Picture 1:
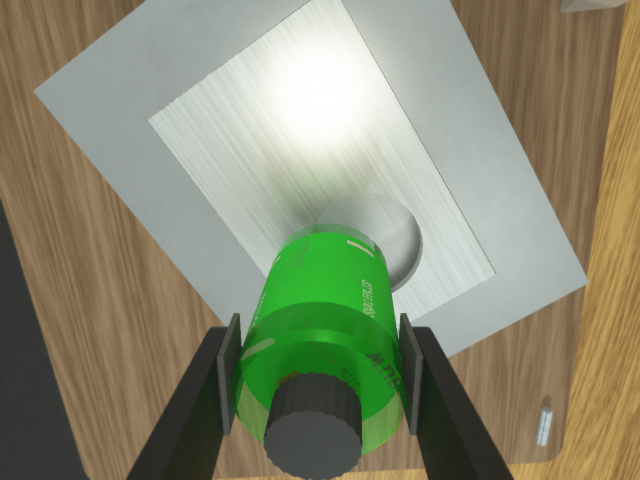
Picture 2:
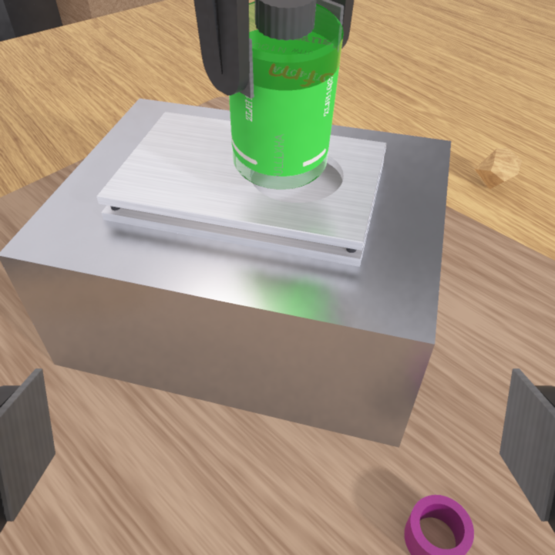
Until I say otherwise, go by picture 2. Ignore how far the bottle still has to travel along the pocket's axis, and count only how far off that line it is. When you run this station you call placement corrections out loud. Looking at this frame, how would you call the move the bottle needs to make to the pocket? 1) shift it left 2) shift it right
2

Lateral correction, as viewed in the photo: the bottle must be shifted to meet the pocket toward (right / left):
Right

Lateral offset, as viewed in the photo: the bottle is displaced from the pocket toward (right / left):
Left

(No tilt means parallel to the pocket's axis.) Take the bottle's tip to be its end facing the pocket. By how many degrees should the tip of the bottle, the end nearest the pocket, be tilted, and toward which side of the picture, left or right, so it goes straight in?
2° to the right

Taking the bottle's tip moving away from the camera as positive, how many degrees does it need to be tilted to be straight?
-8°

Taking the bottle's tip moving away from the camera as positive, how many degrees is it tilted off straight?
8°

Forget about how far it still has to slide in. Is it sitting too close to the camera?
Yes

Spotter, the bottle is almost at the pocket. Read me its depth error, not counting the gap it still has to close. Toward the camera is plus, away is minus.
+14.0 mm
